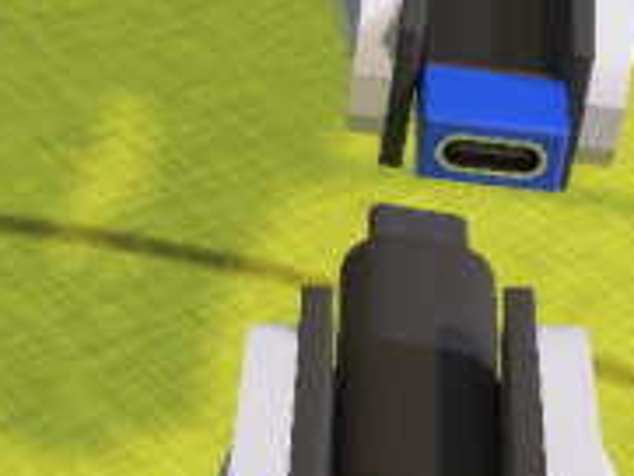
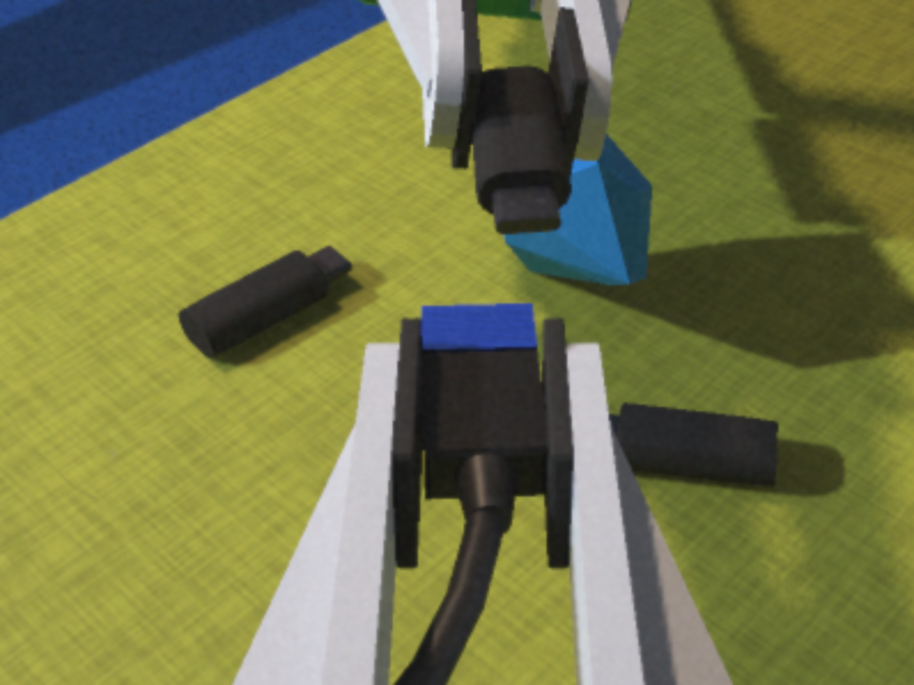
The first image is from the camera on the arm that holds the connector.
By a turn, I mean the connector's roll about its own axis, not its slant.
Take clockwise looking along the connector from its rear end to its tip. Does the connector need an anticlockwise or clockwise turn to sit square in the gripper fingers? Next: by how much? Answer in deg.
anticlockwise, 11°
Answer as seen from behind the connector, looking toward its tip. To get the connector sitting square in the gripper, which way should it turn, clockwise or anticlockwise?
anticlockwise
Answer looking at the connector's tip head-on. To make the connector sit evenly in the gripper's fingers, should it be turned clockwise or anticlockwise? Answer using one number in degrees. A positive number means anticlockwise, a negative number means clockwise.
-11
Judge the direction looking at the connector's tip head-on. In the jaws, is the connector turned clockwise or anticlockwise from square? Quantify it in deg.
anticlockwise, 11°
